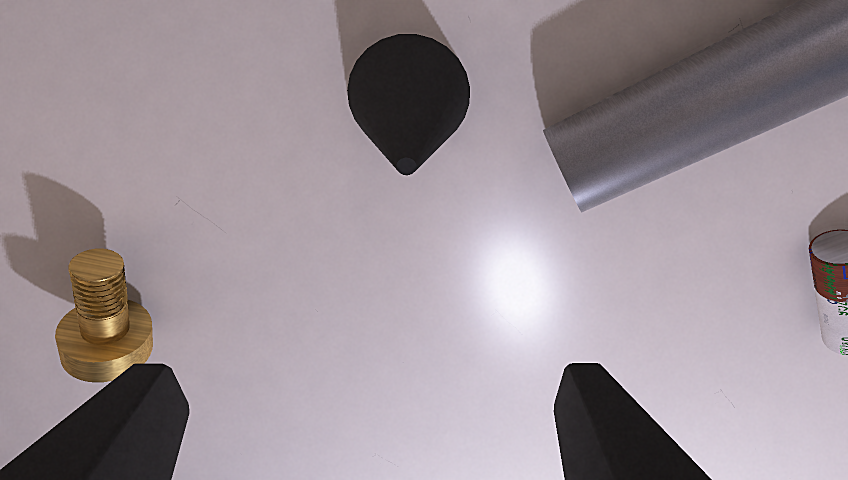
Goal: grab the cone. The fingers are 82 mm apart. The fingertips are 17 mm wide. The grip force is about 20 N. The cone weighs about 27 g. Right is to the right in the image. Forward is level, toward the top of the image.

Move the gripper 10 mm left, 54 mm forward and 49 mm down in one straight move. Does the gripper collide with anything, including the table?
No.

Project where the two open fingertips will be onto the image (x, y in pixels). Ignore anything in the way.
(144, 57) and (509, 60)

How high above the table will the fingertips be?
63 mm

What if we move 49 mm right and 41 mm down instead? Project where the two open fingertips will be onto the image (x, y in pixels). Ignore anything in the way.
(411, 259) and (702, 260)
